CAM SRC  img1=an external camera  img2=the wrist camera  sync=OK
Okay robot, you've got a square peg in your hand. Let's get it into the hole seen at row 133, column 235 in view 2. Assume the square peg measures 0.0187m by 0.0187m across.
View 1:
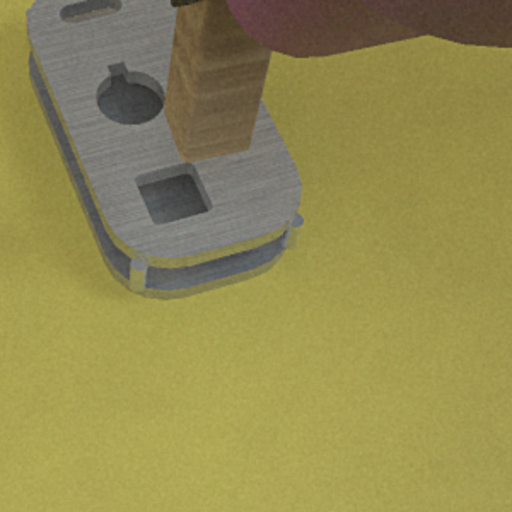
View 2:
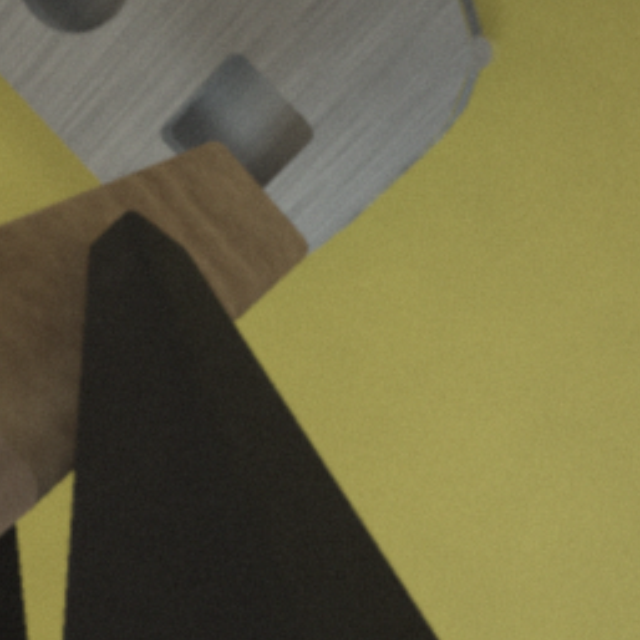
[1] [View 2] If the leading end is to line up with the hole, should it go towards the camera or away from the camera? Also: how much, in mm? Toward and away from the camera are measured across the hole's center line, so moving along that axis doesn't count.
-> Away, 5.4 mm
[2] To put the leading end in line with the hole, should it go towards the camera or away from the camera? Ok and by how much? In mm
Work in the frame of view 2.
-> Away, 5.4 mm
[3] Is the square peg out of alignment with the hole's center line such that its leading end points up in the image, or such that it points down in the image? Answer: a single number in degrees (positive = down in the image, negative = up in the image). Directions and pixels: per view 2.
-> -1
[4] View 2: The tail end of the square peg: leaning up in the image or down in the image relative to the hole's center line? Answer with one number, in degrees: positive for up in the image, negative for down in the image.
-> -1
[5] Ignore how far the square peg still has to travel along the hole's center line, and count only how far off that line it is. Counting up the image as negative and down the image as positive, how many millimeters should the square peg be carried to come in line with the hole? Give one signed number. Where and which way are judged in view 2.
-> -12.5 mm
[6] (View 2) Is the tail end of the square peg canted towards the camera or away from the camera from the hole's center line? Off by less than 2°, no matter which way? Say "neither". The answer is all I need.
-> neither
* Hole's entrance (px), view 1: (173, 193)
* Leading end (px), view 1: (206, 128)
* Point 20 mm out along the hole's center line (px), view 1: (179, 150)
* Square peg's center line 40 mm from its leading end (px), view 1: (226, 19)
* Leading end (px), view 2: (210, 240)
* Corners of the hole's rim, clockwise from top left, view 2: (235, 47), (318, 133), (235, 217), (156, 133)
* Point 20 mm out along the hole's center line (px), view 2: (197, 145)
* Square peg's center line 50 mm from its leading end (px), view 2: (60, 338)
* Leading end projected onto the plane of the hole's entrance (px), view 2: (295, 194)
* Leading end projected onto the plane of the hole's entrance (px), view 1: (190, 228)
